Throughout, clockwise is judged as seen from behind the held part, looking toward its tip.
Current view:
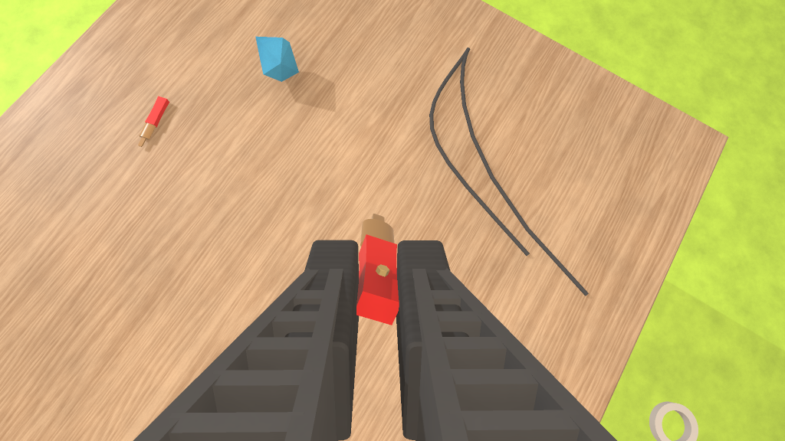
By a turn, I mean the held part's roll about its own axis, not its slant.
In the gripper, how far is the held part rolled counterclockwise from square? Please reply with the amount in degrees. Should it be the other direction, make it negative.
-20
